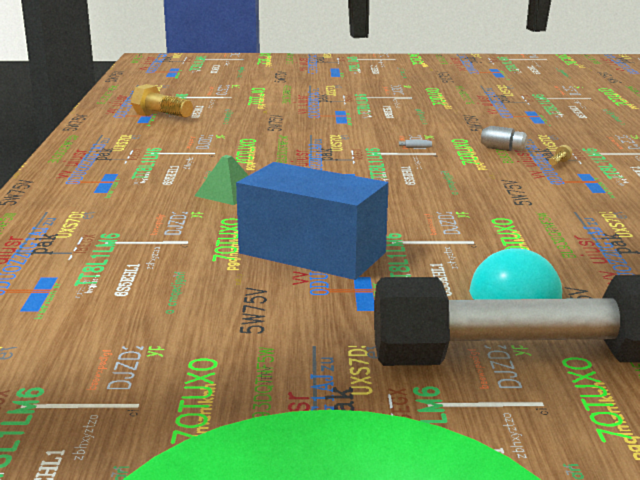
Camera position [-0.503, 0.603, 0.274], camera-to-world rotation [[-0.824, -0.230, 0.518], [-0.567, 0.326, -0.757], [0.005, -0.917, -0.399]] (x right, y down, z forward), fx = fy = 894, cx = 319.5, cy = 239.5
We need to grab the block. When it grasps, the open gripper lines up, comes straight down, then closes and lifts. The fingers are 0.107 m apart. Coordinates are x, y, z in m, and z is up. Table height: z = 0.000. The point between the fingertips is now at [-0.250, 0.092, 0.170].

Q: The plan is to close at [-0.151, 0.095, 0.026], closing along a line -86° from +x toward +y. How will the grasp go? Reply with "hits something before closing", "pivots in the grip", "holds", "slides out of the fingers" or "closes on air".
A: holds
